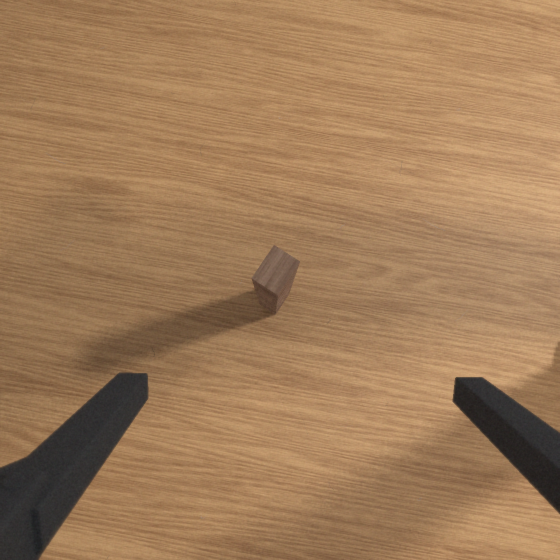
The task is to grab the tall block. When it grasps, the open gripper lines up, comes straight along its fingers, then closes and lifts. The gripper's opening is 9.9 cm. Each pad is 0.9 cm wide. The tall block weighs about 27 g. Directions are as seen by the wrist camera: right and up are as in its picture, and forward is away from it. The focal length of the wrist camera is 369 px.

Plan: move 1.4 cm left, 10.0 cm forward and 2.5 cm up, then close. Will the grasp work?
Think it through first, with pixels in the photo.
Open fingertips: (184, 294) and (351, 297)
Their height above the table: 10.1 cm
Way in: clear.
The fingers overlap it by 2.0 cm from their tips.
They only catch its edge, so the first finger pushes it aside.
Answer: No.

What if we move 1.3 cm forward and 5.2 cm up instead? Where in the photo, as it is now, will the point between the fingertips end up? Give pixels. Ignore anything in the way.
(300, 233)

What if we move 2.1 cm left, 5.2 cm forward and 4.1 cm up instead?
(250, 267)

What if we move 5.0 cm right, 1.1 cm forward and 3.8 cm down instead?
(441, 487)

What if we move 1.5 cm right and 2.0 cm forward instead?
(338, 372)
